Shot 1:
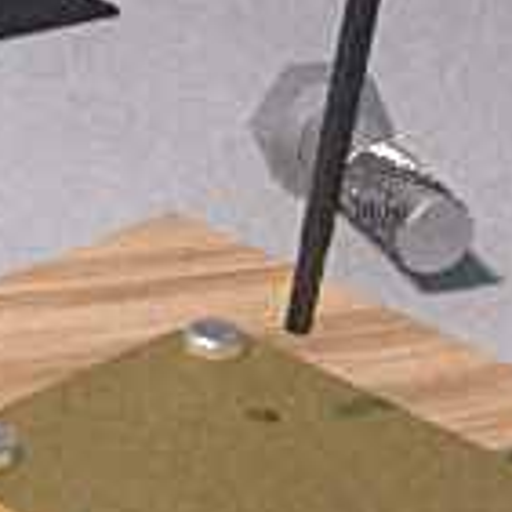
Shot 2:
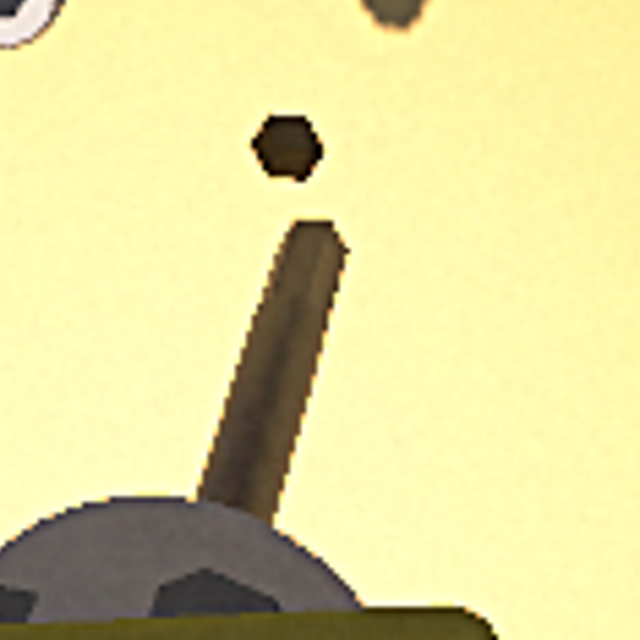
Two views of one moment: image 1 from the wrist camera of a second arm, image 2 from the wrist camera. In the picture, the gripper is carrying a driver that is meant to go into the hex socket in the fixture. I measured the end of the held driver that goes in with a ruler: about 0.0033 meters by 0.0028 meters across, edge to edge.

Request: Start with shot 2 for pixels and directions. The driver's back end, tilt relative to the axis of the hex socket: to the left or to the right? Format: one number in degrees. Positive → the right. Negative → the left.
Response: 0
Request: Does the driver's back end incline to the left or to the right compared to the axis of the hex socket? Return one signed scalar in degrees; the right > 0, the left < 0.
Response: 0
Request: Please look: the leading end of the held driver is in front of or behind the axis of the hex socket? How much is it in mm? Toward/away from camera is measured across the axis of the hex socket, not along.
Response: in front, 1.0 mm
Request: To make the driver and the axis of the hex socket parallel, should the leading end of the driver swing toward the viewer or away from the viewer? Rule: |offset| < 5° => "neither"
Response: neither
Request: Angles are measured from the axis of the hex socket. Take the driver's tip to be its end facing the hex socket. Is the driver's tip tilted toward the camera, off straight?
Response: No.
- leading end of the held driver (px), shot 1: x=297, y=330
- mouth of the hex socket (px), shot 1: x=263, y=415
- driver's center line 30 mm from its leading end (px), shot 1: x=352, y=56
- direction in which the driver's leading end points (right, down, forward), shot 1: [-0.13, 0.88, 0.45]
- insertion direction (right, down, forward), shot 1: [-0.07, 0.87, 0.48]
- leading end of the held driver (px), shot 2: x=313, y=247
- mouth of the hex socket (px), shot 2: x=287, y=147
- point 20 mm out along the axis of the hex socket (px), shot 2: x=223, y=327
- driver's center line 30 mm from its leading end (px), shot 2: x=230, y=522
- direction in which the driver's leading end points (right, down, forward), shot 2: [0.20, -0.14, 0.97]
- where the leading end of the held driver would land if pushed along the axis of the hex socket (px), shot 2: x=345, y=149
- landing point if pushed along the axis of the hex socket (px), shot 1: x=284, y=425
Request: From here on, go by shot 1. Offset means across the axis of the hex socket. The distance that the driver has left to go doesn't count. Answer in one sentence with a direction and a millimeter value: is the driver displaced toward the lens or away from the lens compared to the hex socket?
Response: It is displaced 1.5 mm toward the lens.
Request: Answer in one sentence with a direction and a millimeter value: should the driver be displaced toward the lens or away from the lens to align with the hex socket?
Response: It should be displaced 1.5 mm away from the lens.
